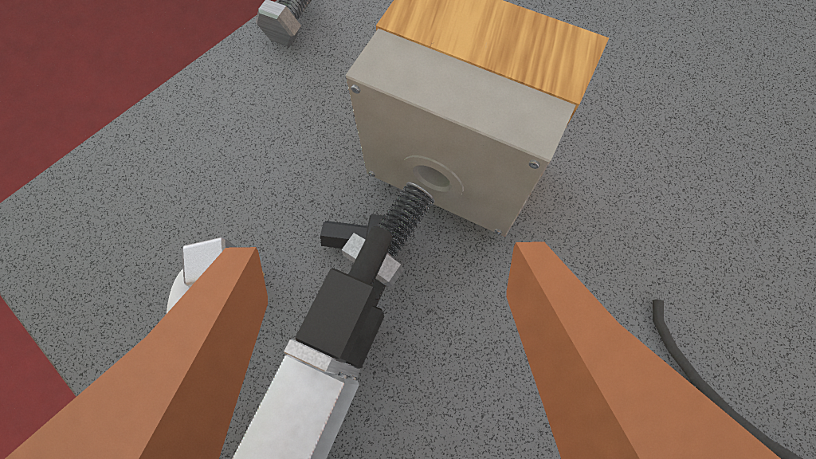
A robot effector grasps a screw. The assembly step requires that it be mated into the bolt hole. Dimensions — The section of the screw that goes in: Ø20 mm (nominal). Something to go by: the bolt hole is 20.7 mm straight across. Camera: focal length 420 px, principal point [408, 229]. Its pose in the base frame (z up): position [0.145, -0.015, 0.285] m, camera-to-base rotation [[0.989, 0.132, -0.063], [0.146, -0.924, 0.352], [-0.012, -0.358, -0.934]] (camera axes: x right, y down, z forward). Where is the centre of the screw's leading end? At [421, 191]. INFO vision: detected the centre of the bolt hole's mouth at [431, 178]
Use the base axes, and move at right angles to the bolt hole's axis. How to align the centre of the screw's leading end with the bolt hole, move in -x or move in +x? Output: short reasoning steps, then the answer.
Move right ≈ 1.8 mm, along [0.93, -0.32, -0.20]
Move away from the camera ≈ -1.1 mm, along [-0.18, 0.06, -0.98]
x: 1.8 × 0.93 + -1.1 × -0.18 = 1.9 mm
Final answer: +x
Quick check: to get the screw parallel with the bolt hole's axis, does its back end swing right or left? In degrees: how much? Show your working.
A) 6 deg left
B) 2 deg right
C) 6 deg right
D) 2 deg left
Tip at [421, 191]
20 mm back along its center line: [401, 220]
If it were straight, that would be at [405, 220]
The difference has a component of 3.6 px left
At about 1.79 px/mm, that's 3.6 / 1.79 = 2.0 mm
Its back end leans asin(2.0 / 20) = 6° that way, so its tip points right
Final answer: C
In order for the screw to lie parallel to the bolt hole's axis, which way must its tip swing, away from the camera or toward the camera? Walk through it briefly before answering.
Tip at [421, 191]
20 mm back along its center line: [401, 220]
If it were straight, that would be at [405, 220]
The difference has a component of 1.8 px away from the camera
At about 0.58 px/mm, that's 1.8 / 0.58 = 3.1 mm
Its back end leans asin(3.1 / 20) = 9° that way, so its tip points toward the camera
Final answer: away
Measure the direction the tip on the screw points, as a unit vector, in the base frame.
[0.44, 0.89, 0.13]
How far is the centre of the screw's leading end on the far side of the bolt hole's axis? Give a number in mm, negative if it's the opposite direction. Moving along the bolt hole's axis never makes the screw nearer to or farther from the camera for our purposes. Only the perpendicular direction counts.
1.1
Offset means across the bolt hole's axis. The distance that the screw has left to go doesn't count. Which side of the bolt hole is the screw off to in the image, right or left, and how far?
Left, 1.8 mm
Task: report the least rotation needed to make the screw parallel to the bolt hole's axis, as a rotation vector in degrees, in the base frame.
[-7, 2, 7]
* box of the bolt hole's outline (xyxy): [416, 167, 448, 189]
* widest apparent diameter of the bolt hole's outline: 36 px
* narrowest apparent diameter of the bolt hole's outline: 16 px
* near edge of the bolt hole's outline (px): [435, 171]
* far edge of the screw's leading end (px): [419, 195]
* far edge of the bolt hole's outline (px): [428, 185]
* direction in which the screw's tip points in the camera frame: [0.56, -0.81, 0.16]
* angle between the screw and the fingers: 14 deg
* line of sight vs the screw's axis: 76 deg
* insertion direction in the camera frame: [0.46, -0.83, 0.31]
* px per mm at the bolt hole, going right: 1.7
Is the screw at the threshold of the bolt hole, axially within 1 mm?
no
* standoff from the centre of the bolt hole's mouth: 9.9 mm
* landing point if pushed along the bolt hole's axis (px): [428, 178]
